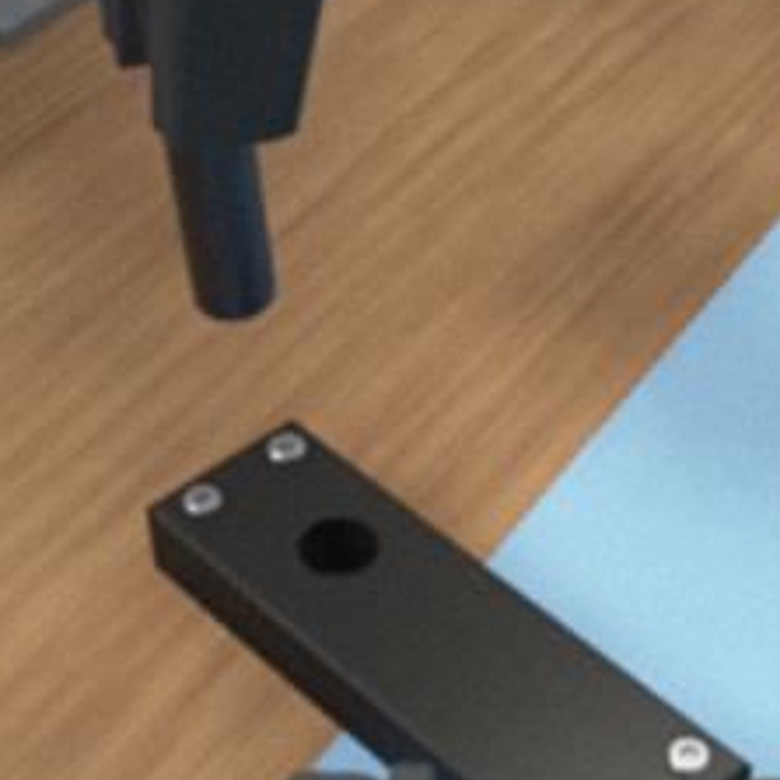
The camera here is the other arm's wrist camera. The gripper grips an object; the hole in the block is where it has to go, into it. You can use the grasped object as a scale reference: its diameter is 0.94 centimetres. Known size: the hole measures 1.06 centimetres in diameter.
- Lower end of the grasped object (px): (234, 290)
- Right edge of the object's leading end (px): (277, 286)
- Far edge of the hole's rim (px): (335, 517)
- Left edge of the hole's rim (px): (297, 550)
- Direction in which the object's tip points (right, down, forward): [-0.04, 0.58, 0.81]
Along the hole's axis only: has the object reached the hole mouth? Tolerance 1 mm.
No
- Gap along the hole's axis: 44.4 mm
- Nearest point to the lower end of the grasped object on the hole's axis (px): (323, 268)
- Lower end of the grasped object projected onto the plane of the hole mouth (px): (261, 569)
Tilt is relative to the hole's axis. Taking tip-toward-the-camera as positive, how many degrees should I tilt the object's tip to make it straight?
8 degrees
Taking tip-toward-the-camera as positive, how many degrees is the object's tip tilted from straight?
-8 degrees
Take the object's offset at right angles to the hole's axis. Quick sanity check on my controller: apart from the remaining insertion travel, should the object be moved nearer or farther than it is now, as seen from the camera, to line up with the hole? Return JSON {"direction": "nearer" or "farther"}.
{"direction": "farther"}
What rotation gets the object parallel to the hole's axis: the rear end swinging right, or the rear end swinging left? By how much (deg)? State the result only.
Right, 3°
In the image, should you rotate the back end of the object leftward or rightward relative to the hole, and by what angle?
Rightward, 3°
